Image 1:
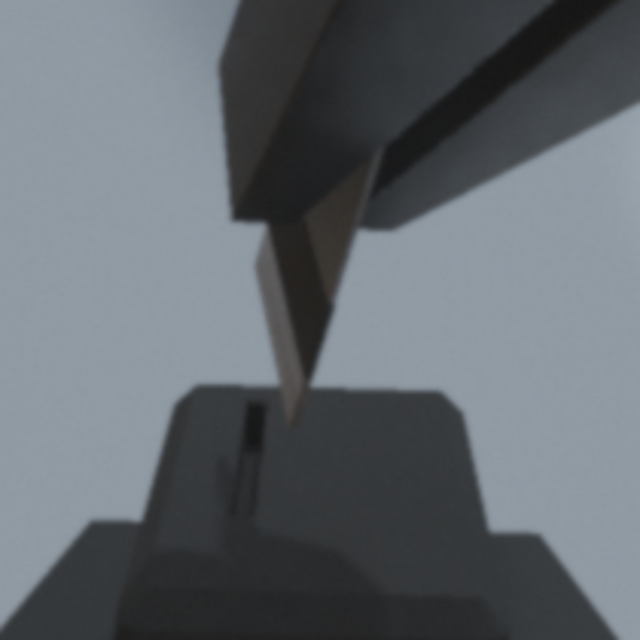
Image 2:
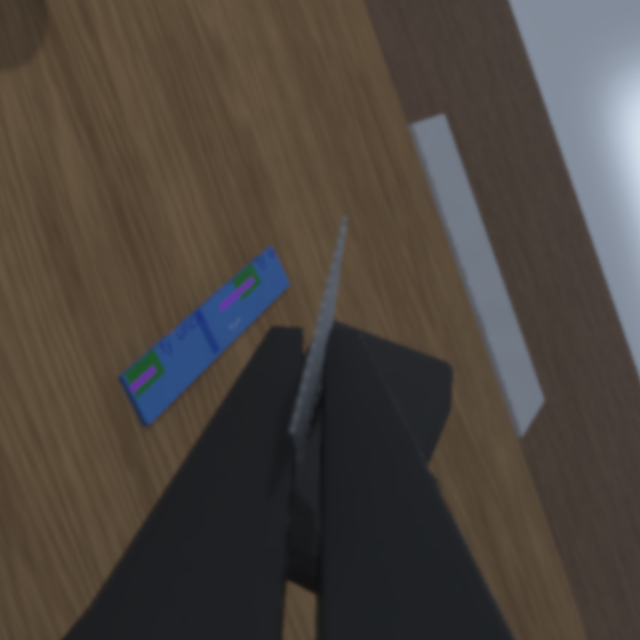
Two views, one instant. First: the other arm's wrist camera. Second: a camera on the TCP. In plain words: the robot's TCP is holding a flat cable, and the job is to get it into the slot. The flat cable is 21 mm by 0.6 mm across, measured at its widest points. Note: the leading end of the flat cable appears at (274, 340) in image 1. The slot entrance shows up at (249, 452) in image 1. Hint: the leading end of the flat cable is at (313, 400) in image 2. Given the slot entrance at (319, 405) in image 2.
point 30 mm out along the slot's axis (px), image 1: (255, 63)
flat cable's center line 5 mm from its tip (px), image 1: (291, 283)
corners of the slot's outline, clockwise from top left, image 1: (246, 400), (266, 401), (253, 514), (229, 513)
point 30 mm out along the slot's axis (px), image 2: (297, 313)
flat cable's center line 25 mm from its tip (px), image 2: (315, 373)
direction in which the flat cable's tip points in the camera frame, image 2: [0.01, 0.37, 0.93]
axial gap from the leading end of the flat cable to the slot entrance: 10.4 mm
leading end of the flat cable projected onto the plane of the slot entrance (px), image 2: (320, 428)
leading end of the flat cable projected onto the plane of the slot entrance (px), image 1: (271, 471)
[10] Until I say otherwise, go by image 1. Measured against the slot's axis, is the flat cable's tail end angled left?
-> no
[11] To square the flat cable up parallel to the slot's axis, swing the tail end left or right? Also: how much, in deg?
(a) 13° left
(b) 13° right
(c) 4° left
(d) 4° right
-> a
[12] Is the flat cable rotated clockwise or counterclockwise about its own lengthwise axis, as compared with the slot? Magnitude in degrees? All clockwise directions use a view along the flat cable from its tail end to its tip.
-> 11° counterclockwise
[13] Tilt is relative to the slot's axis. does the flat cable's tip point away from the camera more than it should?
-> yes
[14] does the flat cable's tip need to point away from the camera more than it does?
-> no
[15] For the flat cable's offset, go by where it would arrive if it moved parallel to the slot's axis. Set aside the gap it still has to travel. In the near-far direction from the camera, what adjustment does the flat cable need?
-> Move it farther from the camera.
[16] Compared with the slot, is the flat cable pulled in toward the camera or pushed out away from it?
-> Pulled in
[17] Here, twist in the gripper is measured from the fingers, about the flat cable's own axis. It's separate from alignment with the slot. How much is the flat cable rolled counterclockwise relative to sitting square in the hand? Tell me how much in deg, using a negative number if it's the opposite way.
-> -11
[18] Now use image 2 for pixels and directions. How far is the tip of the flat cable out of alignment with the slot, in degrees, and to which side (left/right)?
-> 3 degrees, left
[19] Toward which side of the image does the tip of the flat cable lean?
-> Left
